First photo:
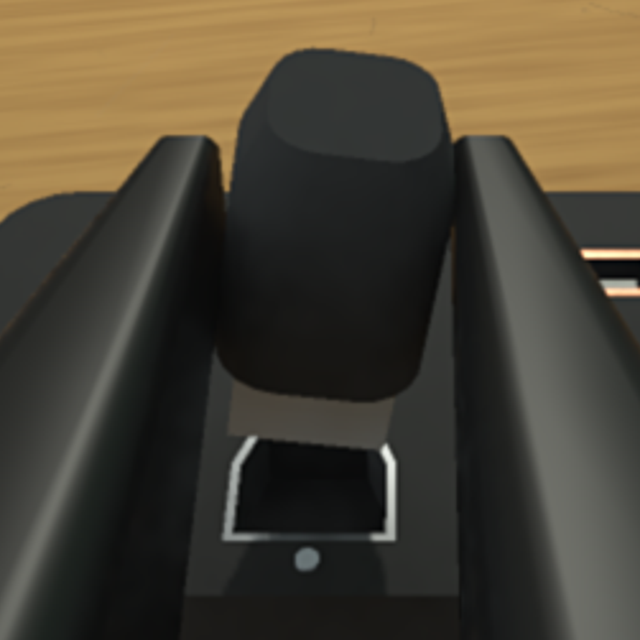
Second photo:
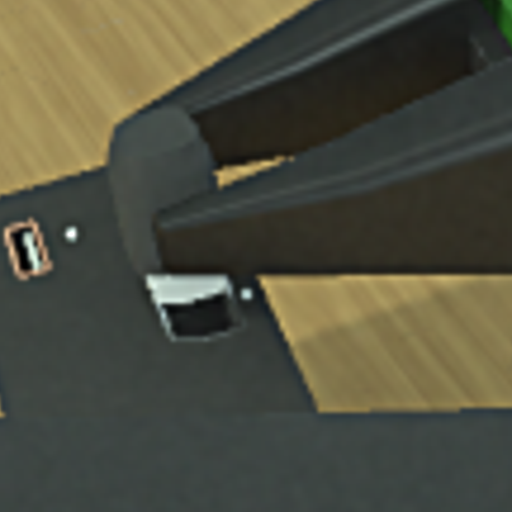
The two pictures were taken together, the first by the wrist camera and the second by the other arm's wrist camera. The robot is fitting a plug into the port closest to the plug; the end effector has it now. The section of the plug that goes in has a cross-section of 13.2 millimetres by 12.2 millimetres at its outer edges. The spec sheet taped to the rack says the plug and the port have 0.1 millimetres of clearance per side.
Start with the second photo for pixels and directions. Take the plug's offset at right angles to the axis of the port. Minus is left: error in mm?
-2.0 mm
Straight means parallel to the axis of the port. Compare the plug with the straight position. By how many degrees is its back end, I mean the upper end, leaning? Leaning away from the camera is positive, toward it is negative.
+8.5°
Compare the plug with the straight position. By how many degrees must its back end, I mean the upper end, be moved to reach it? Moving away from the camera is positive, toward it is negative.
-8.5°
